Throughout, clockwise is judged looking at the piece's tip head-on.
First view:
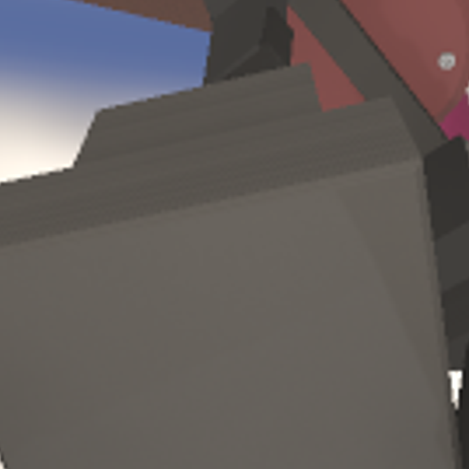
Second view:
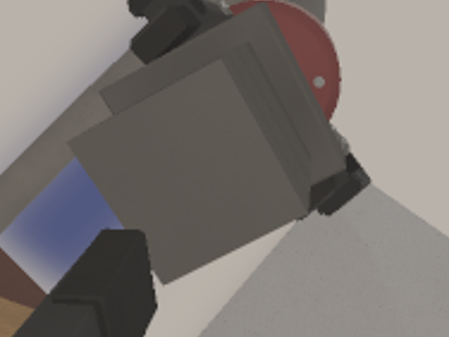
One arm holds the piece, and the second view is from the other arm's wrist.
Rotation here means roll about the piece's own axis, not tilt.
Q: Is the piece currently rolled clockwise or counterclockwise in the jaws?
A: clockwise
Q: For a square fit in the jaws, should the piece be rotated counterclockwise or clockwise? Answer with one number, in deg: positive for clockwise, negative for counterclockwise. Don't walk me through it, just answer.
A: -14
